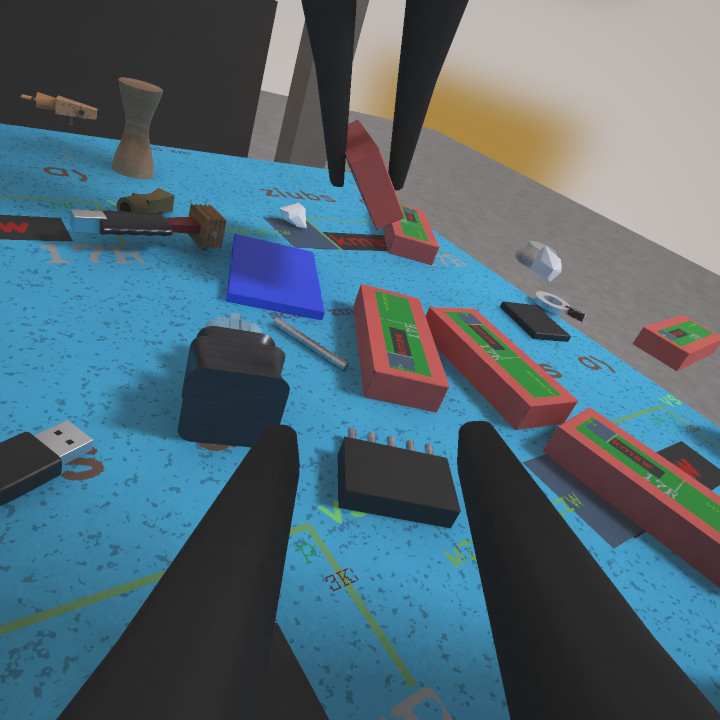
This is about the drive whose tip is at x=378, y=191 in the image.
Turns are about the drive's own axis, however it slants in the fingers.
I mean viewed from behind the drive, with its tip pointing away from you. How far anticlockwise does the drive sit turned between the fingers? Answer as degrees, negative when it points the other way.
-27.0
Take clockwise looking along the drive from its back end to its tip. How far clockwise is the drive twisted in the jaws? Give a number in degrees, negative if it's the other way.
27.0
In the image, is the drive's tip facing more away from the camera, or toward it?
toward
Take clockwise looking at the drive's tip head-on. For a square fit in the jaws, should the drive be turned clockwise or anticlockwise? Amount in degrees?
27.0 degrees clockwise
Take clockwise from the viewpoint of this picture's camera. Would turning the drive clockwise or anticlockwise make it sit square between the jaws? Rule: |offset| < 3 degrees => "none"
clockwise
